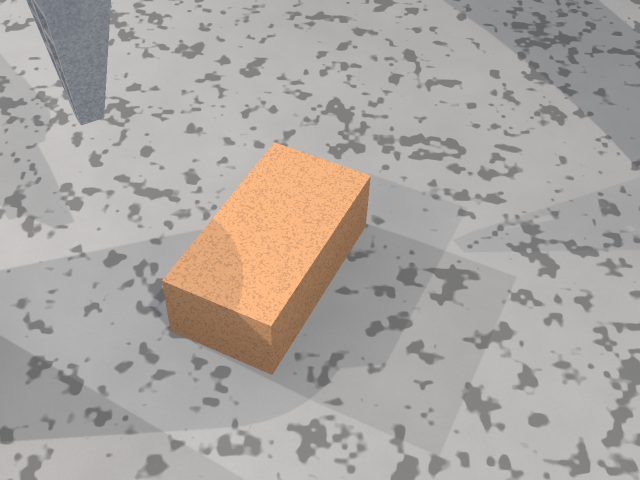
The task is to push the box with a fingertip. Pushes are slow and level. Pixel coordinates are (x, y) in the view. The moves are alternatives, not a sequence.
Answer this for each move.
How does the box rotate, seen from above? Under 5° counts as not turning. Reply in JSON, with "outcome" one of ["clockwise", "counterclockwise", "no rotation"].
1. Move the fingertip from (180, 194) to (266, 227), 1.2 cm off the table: {"outcome": "clockwise"}
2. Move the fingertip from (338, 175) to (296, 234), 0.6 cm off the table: {"outcome": "no rotation"}
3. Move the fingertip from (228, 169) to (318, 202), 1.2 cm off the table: {"outcome": "clockwise"}
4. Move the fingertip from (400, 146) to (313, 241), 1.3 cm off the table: {"outcome": "clockwise"}
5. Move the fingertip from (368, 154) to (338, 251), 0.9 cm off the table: {"outcome": "clockwise"}
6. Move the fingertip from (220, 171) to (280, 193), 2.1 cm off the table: {"outcome": "clockwise"}
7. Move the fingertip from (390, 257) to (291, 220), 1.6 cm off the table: {"outcome": "counterclockwise"}
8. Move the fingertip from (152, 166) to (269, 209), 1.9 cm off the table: {"outcome": "clockwise"}
